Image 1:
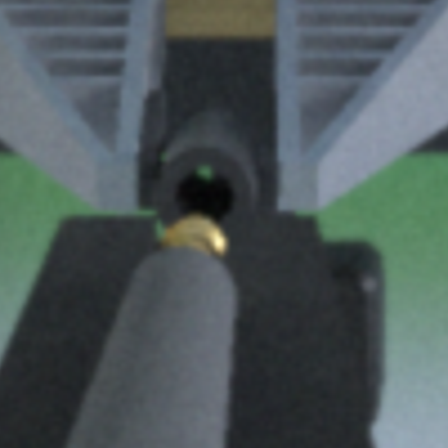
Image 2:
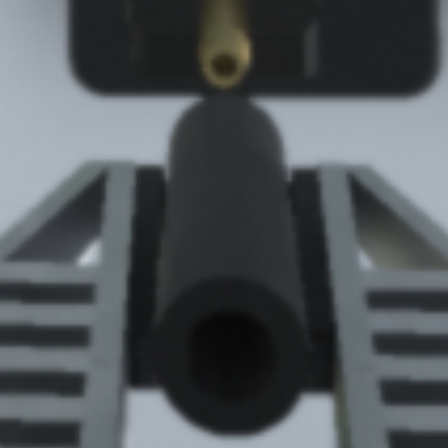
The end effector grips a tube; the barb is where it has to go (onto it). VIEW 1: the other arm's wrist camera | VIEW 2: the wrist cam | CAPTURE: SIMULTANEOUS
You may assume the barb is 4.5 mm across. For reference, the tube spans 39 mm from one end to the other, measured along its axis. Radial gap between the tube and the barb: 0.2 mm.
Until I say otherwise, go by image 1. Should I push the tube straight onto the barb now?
Yes. It's lined up and straight, so guide it straight on.
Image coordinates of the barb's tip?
(194, 242)
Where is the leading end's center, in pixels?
(204, 198)
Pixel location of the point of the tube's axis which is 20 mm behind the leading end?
(210, 173)
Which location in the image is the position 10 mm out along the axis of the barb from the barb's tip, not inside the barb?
(198, 224)
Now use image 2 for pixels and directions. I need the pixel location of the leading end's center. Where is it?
(226, 152)
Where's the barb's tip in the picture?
(224, 65)
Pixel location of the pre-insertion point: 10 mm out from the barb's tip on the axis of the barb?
(224, 95)
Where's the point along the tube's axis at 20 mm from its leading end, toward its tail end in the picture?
(228, 242)
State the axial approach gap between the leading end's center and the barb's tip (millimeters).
26.4
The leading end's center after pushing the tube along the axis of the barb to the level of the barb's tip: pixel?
(224, 65)
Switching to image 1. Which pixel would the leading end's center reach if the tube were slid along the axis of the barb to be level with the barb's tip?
(194, 242)
